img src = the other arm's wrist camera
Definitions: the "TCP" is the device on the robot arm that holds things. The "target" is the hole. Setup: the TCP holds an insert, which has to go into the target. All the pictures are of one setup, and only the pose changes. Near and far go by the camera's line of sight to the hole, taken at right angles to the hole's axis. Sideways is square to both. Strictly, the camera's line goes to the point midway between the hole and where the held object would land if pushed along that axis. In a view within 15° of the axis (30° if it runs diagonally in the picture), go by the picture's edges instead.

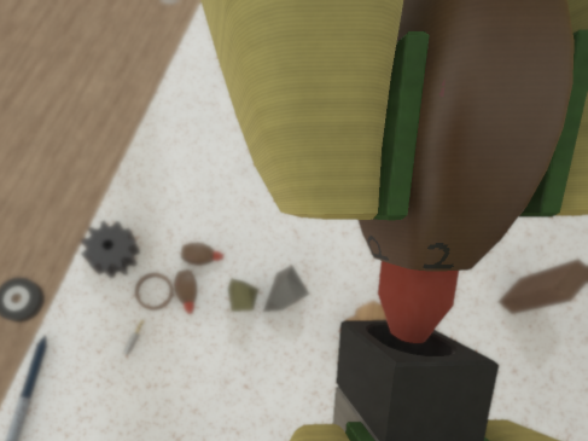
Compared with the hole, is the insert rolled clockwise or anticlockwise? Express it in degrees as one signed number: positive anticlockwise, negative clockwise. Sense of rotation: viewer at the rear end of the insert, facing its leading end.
0
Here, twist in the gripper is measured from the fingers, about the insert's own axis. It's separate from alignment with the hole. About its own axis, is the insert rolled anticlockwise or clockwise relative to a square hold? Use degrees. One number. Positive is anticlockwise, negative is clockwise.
0

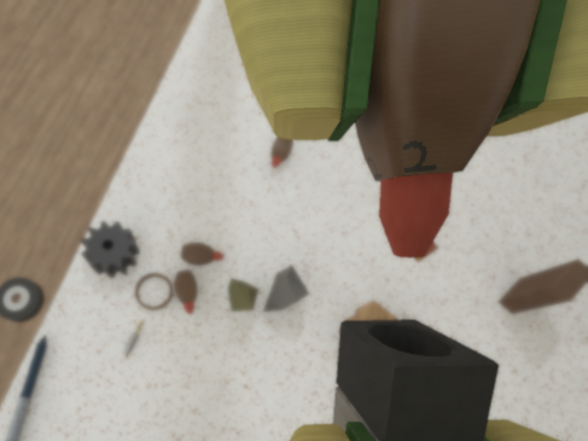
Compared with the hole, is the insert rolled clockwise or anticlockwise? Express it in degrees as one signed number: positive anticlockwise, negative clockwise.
-13
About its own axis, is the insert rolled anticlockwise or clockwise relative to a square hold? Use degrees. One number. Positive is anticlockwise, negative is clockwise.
0

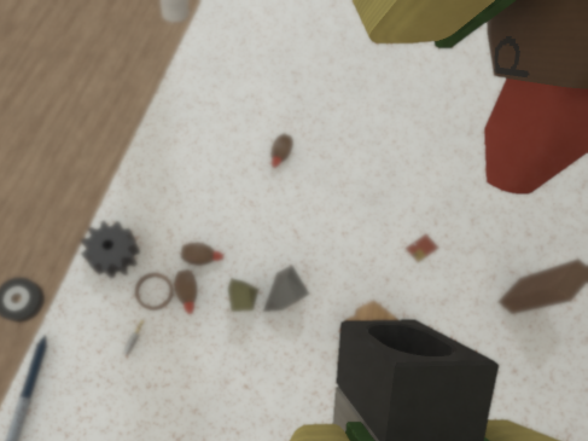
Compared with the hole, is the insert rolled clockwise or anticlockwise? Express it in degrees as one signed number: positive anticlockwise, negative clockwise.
0

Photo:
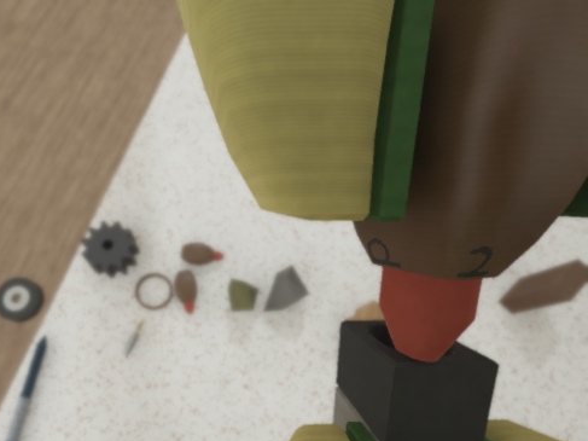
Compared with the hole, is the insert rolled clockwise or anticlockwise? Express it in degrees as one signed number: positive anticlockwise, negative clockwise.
14
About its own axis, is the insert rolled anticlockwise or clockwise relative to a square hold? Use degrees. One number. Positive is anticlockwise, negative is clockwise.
14

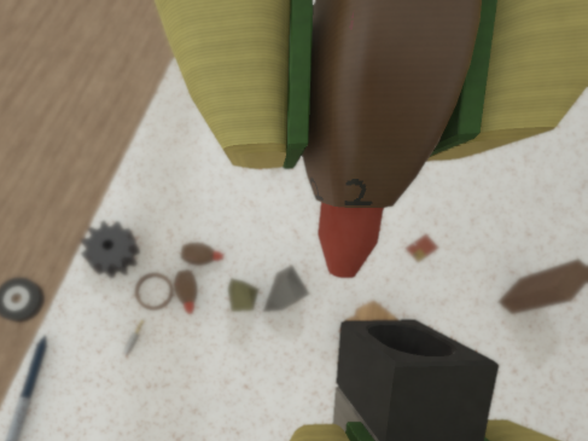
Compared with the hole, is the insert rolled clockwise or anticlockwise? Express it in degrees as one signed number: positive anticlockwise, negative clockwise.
-2
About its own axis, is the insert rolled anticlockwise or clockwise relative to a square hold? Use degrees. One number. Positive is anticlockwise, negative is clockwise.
9

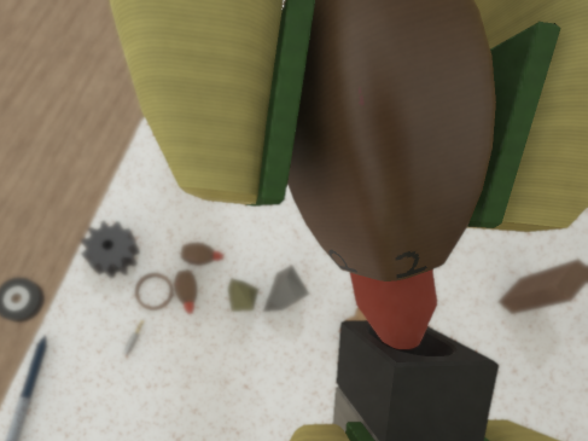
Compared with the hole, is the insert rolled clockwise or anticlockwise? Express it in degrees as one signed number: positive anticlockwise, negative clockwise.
8
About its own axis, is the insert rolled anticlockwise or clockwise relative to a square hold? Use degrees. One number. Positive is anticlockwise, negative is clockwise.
8

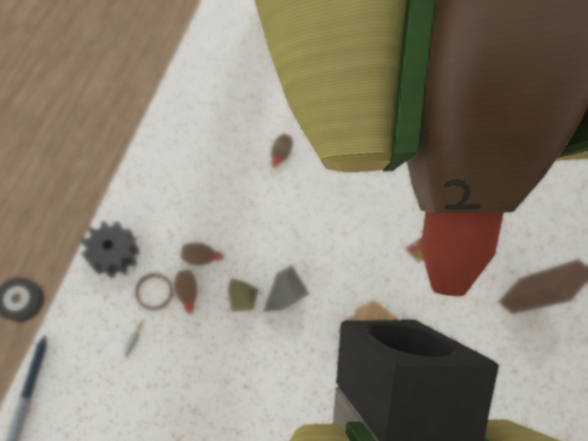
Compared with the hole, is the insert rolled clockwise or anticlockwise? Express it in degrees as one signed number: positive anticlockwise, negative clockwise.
-23
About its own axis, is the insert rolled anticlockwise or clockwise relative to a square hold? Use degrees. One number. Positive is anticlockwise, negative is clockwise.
0
